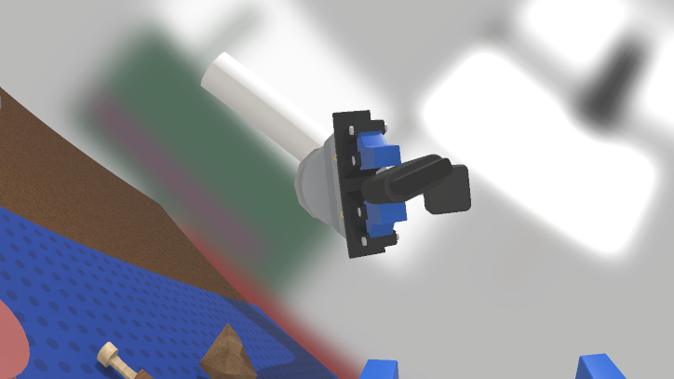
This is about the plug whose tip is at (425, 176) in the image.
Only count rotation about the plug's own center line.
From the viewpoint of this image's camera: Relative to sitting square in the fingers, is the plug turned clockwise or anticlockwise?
anticlockwise

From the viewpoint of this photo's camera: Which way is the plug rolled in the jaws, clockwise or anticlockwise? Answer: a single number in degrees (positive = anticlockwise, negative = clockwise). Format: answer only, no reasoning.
+17

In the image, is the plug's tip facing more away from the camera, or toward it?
toward

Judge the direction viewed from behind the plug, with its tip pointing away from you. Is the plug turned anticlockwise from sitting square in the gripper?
no

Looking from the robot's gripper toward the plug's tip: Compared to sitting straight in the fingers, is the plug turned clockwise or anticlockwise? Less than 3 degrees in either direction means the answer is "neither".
clockwise
